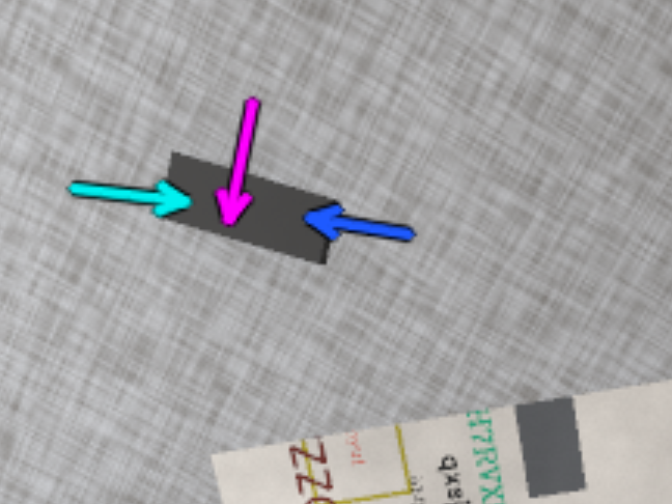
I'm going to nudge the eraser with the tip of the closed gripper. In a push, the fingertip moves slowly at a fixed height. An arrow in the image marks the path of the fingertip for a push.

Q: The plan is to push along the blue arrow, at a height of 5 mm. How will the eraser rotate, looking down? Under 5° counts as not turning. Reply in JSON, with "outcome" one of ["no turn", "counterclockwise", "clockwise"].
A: {"outcome": "no turn"}

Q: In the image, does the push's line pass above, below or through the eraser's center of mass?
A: Through it

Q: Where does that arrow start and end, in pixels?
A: From (408, 234) to (311, 218)
